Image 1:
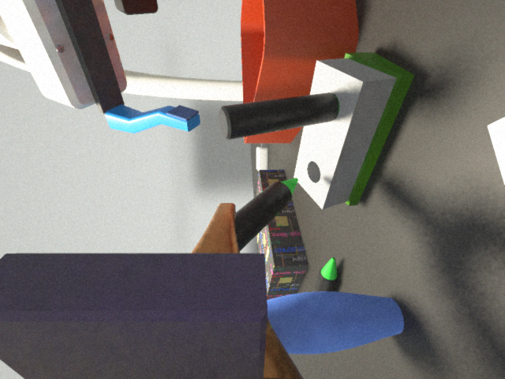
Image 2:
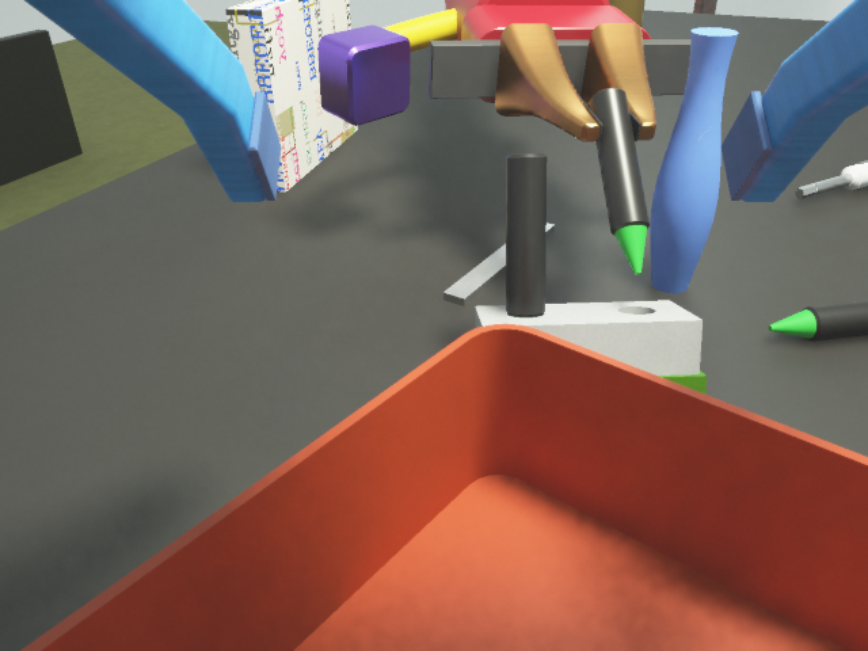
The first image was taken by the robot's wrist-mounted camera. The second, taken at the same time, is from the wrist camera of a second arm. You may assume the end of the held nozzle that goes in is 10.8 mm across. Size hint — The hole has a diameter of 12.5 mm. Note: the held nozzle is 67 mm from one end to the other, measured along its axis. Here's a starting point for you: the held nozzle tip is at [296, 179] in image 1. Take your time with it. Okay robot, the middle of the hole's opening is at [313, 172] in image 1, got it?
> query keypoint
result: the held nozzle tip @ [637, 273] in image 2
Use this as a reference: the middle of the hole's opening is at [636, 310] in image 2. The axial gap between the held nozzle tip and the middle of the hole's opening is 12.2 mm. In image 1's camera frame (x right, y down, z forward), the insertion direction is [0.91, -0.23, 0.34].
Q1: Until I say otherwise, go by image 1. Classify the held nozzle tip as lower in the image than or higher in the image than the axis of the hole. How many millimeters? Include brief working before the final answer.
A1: Tip at [296, 179], hole at [313, 172]
Gap along the axis ≈ 12.2 mm
Pushed straight in, it lands at [315, 174]
Its miss has a component of 2.9 px down in the image
Scale that way ≈ 1.8 px/mm
Offset = 2.9 / 1.8 = 1.6 mm
Final answer: 1.6 mm lower
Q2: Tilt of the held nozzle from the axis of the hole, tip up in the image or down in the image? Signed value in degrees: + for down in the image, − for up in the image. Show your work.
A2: Tip at [296, 179]
50 mm back along its center line: [236, 232]
If it were straight, that would be at [205, 202]
The difference has a component of 33.1 px down in the image
At about 2.28 px/mm, that's 33.1 / 2.28 = 14.5 mm
Its rear end leans asin(14.5 / 50) = 17° that way, so its tip points up in the image
Final answer: -17
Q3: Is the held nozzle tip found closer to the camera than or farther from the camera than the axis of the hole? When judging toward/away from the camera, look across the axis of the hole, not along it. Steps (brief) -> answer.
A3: Image 1: tip at [296, 179], hole at [313, 172]
Image 2: tip at [637, 273], hole at [636, 310]
Let g be the gap along the axis, d the offset away from image 1's camera, and s the offset downward in image 1
s ≈ 1.6 mm
In image 1 it looks 9.6 mm out along the axis: 0.83 g + 0.55 d = 9.6
In image 2 it looks -0.1 mm across the axis (right is positive): 0.87 d + 0.49 s = -0.1
Solving: g = 12.2 mm, d = -1.0 mm
Final answer: Closer
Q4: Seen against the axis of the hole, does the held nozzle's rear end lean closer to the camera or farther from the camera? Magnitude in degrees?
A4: 24 degrees closer
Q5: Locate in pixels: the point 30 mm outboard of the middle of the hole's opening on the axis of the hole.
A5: [265, 184]
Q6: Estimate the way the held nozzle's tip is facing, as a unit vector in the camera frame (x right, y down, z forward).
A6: [0.60, -0.45, 0.66]
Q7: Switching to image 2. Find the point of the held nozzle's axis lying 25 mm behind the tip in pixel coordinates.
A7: [626, 204]
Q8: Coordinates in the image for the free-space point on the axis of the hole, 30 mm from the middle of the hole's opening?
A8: [640, 220]
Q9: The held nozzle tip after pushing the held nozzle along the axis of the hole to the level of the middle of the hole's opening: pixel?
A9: [636, 309]
